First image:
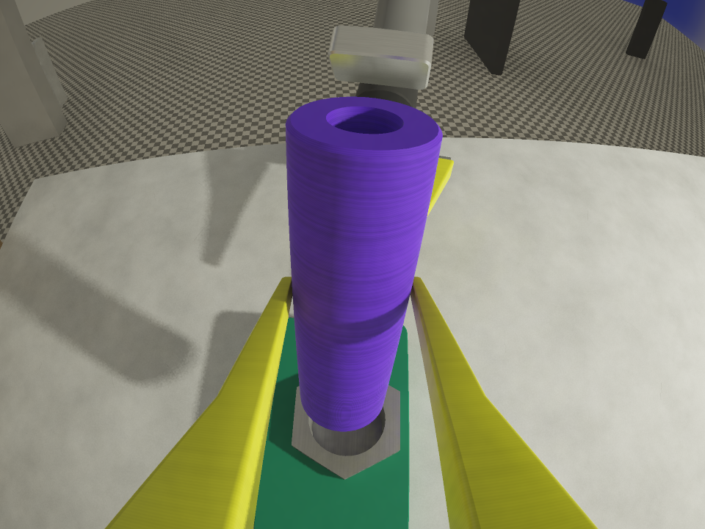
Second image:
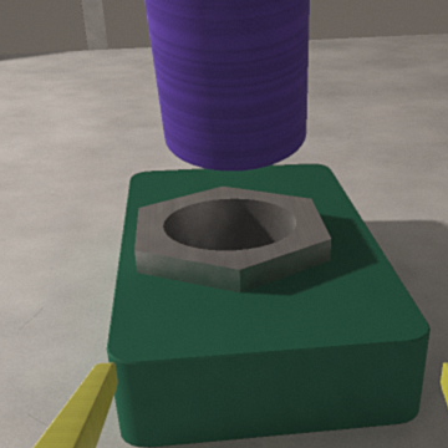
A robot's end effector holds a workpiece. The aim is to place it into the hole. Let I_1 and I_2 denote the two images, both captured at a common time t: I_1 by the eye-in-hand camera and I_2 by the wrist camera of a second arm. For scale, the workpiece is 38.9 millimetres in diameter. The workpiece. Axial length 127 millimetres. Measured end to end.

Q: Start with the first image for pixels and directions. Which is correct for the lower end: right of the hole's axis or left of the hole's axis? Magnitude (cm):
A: 0.2 cm left
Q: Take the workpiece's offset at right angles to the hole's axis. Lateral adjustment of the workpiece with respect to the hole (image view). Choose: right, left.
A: Right
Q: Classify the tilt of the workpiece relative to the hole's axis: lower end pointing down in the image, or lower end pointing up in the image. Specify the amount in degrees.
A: 14 degrees down
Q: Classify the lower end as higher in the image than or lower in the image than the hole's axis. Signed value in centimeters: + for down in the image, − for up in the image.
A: -0.6
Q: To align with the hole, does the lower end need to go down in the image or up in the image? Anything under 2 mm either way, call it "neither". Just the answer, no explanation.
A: down
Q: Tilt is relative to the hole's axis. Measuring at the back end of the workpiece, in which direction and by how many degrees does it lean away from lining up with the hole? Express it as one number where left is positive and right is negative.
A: -3°
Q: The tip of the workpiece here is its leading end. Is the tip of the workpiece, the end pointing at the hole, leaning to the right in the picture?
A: No
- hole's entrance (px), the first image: [347, 418]
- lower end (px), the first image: [342, 393]
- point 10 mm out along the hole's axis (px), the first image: [346, 414]
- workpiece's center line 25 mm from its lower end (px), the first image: [345, 363]
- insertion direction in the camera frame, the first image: [-0.01, 0.57, 0.82]
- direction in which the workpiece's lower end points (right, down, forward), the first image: [-0.06, 0.75, 0.66]
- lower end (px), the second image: [235, 131]
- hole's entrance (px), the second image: [230, 222]
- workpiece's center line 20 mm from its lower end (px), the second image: [231, 59]
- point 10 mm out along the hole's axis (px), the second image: [228, 190]
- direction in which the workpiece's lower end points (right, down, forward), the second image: [0.01, 0.69, 0.73]
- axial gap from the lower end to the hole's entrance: 2.9 cm
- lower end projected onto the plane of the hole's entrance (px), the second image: [239, 229]
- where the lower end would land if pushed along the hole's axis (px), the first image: [343, 408]
